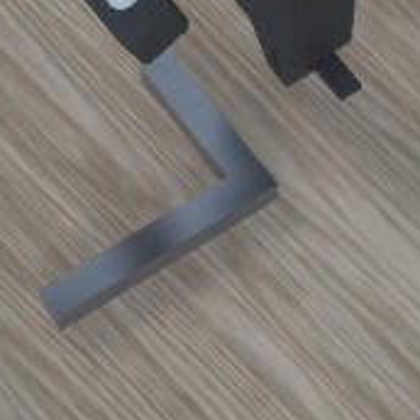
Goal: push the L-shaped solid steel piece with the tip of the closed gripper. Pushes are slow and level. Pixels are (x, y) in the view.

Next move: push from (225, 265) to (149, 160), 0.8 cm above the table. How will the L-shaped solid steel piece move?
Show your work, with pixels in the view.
In the view, it goes mostly up.
The center of mass is at (174, 195).
The push's line passes through the center of mass.
Pushing up, through the center of mass, slides it with almost no turn.
Answer: It slides along with almost no turn.
